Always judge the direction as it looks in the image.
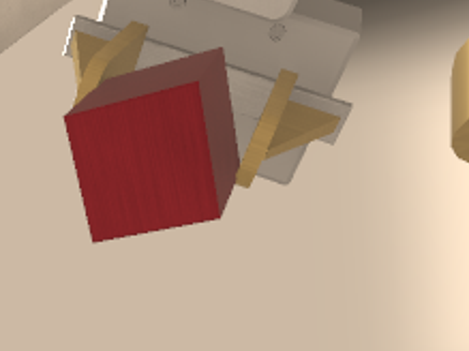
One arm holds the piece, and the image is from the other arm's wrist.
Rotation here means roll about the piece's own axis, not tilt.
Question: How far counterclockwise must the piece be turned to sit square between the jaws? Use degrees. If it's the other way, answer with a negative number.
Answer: -32

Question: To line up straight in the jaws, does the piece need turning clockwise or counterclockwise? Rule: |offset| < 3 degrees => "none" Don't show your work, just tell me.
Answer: Clockwise
